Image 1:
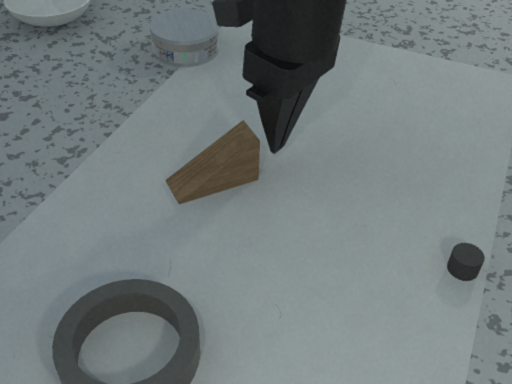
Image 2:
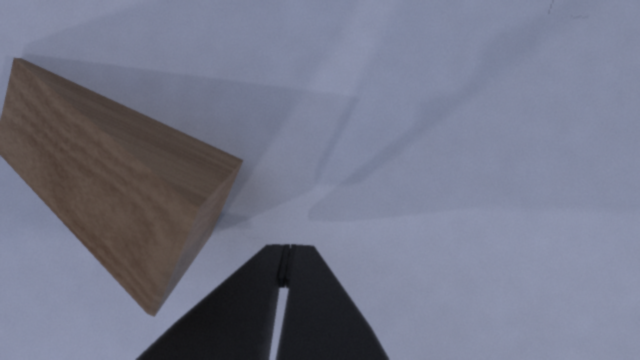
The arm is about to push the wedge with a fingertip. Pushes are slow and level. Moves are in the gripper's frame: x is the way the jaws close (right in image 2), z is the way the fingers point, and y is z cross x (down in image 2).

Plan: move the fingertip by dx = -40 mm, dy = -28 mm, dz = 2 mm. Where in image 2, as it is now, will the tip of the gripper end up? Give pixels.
(170, 171)

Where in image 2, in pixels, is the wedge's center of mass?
(131, 180)

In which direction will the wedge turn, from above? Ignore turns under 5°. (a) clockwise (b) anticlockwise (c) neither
b
